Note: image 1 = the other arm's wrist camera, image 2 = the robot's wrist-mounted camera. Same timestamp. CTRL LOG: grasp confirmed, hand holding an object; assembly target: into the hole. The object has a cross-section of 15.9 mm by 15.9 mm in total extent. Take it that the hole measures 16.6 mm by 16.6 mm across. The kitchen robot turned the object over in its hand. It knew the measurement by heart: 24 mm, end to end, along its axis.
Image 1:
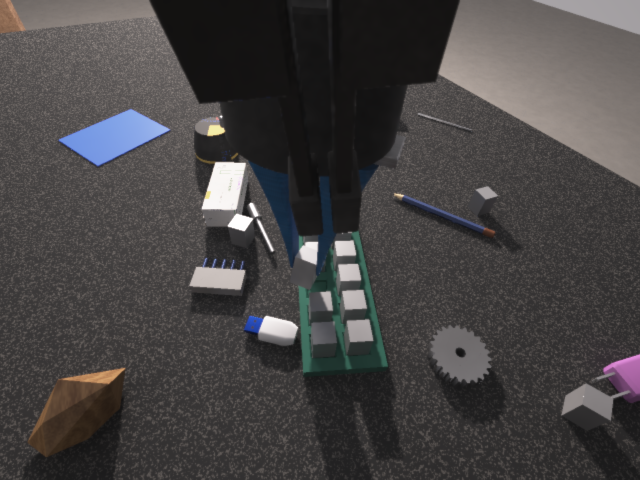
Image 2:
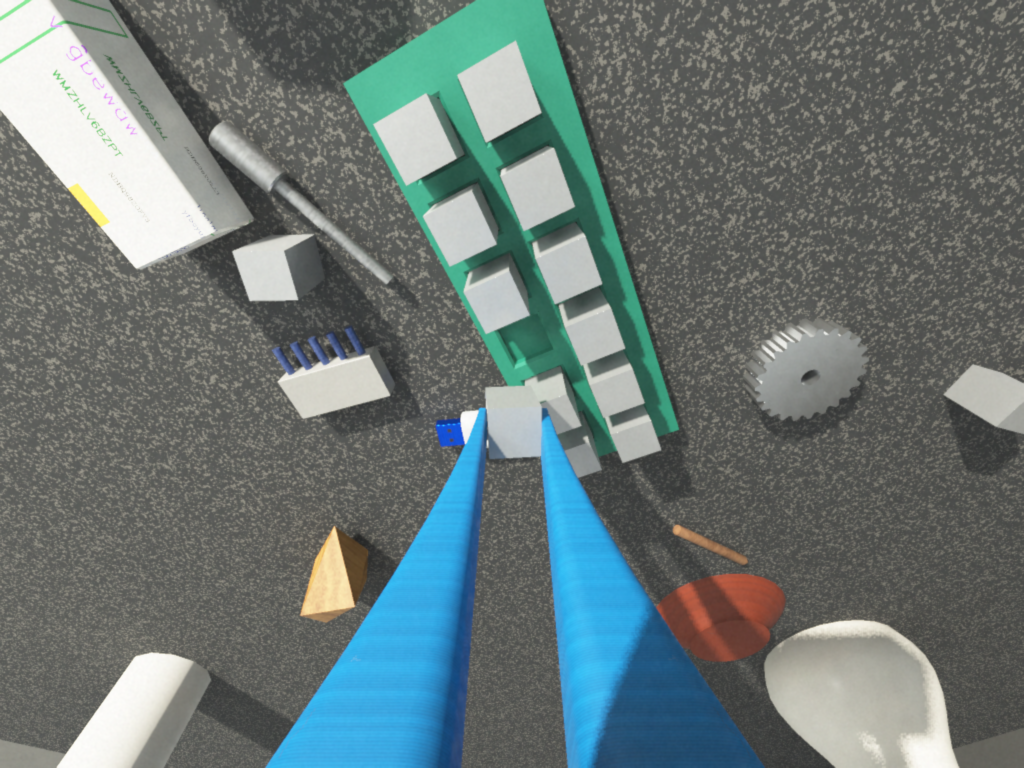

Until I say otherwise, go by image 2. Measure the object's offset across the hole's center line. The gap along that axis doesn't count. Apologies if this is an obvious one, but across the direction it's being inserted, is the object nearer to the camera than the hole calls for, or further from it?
further
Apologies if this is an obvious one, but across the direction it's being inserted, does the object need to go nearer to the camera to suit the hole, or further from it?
nearer
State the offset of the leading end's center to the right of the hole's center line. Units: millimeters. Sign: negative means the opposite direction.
-7
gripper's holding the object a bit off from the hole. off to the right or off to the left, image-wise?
to the left
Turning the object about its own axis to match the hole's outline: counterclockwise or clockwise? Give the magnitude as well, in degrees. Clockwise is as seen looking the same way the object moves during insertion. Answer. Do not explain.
24.5 degrees counterclockwise
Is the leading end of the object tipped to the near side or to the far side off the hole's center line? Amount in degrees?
16.0 degrees to the far side
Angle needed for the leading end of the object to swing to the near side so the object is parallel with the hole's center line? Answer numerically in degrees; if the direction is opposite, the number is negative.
16.0
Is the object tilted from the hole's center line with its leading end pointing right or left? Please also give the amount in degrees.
5.4 degrees left
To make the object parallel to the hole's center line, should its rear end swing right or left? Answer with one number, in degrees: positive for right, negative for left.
-5.4
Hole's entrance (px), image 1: (317, 287)
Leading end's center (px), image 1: (303, 279)
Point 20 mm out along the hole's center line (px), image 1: (318, 273)
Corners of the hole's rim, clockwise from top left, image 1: (306, 279), (326, 279), (328, 296), (307, 297)
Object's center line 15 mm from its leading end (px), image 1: (307, 264)
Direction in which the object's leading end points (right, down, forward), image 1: [-0.22, 0.81, 0.54]
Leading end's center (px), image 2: (508, 408)
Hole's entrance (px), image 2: (526, 341)
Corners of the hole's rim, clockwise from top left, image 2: (497, 331), (537, 314), (553, 350), (515, 366)
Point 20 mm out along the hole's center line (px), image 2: (528, 366)
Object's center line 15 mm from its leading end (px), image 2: (512, 423)
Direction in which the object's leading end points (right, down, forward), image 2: [-0.09, -0.26, 0.96]
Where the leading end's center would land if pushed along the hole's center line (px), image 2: (508, 371)
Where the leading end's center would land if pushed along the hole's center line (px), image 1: (303, 298)
